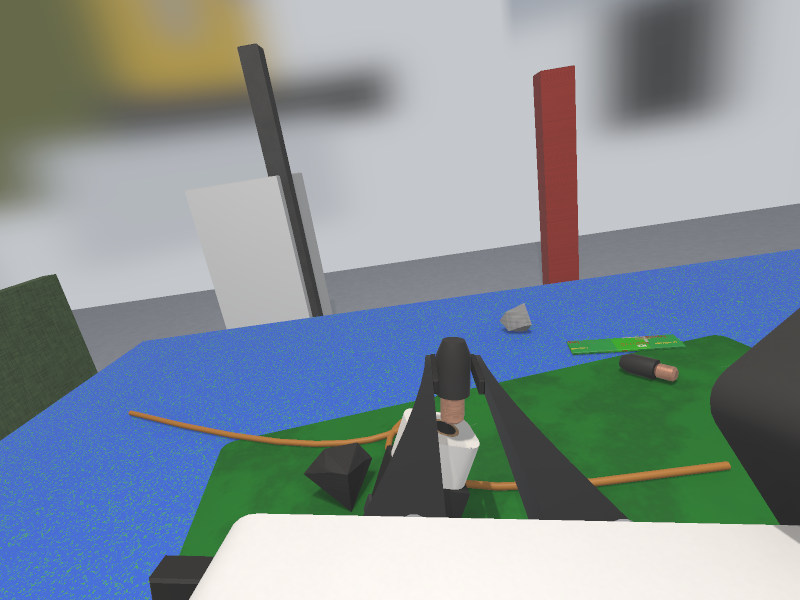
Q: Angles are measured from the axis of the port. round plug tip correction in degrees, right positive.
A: -16
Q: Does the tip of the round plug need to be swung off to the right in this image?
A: No.
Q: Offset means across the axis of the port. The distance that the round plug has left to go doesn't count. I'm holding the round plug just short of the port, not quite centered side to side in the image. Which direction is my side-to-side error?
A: Rightward.
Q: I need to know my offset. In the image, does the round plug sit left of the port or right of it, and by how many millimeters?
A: Right of it, 2 mm
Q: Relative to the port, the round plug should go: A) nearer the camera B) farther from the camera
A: B
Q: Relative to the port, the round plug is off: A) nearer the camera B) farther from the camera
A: A
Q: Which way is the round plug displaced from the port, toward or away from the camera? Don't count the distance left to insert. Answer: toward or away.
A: toward
